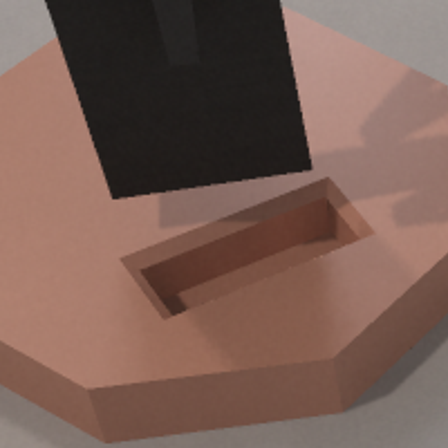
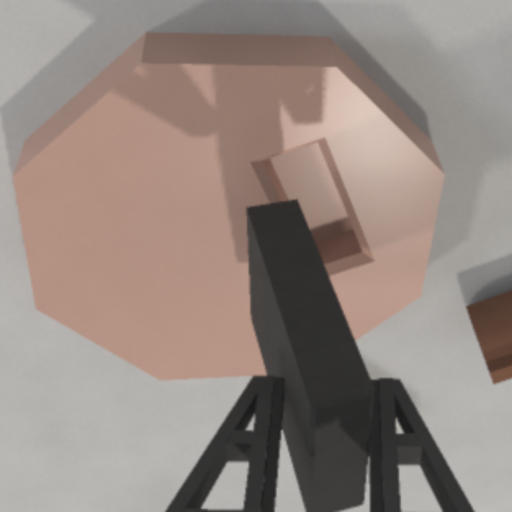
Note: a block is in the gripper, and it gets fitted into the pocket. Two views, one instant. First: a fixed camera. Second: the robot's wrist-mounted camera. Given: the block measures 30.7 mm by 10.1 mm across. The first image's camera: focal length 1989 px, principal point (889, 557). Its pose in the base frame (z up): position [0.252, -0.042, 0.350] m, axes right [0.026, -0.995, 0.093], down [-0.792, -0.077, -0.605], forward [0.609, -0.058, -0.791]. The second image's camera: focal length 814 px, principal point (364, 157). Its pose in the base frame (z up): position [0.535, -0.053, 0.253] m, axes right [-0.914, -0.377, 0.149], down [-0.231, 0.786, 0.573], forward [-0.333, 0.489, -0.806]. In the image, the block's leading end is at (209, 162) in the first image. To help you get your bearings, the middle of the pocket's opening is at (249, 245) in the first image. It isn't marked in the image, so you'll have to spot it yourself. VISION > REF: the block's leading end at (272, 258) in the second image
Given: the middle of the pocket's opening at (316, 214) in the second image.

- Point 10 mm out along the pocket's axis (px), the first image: (238, 199)
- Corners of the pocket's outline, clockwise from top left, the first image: (136, 261), (323, 187), (359, 230), (170, 307)
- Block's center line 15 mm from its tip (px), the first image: (193, 100)
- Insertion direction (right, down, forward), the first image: [-0.09, 0.60, 0.79]
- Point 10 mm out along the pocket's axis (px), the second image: (321, 245)
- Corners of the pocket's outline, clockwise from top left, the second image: (262, 166), (318, 147), (364, 257), (313, 274)
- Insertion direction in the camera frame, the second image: [-0.15, -0.57, 0.81]
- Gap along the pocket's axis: 9.4 mm
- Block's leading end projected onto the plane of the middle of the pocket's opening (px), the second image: (269, 229)
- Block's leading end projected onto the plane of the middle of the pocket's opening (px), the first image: (220, 206)

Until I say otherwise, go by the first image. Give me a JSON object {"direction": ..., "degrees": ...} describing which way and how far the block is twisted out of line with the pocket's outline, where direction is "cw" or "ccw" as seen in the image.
{"direction": "cw", "degrees": 19}

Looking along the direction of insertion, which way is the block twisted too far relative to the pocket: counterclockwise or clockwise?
clockwise

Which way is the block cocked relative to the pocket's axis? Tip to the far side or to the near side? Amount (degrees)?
10 deg to the far side

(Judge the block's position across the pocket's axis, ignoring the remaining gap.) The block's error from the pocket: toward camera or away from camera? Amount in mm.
Away from camera, 10.1 mm.

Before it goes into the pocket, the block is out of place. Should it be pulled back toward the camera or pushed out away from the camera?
Pulled back

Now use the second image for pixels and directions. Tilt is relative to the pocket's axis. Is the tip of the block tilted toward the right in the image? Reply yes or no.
no

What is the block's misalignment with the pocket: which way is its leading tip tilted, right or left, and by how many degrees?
Left, 9 degrees
